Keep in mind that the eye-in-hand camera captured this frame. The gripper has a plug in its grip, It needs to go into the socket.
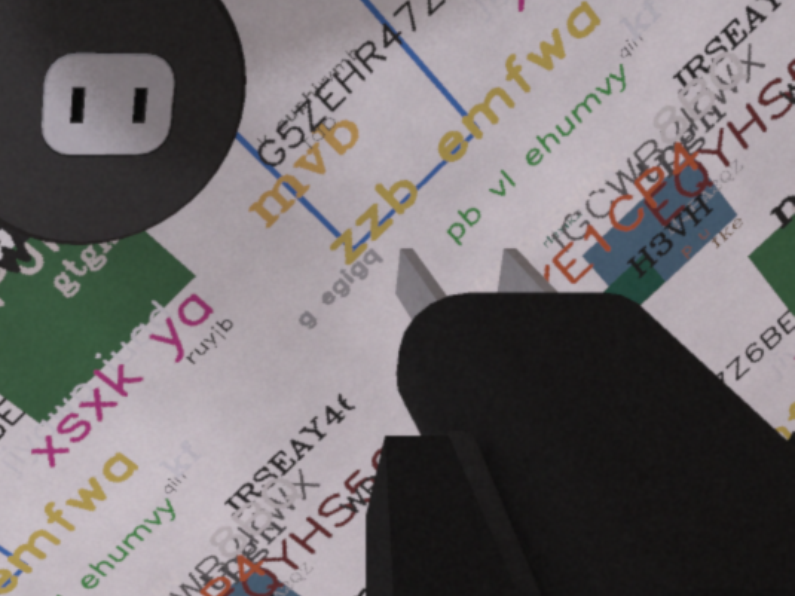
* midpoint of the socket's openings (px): [109, 105]
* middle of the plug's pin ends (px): [454, 269]
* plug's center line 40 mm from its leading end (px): [633, 499]
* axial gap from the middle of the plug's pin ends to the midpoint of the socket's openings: 79.7 mm
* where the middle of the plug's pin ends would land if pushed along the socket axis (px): [233, 82]
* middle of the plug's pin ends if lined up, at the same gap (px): [254, 313]

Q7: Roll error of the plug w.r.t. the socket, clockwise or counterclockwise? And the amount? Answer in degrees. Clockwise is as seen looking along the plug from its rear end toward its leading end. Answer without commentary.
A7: counterclockwise, 4°

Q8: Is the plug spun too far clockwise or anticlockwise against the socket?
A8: anticlockwise

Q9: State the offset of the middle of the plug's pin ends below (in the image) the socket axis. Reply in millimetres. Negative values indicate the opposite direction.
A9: -3.2

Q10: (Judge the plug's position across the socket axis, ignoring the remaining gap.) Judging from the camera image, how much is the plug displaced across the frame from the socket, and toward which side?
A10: 25.9 mm toward the right

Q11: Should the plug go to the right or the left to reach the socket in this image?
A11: The left

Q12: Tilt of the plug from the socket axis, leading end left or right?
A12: right

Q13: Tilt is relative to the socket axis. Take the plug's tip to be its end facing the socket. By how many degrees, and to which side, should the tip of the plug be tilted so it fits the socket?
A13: 11° to the left
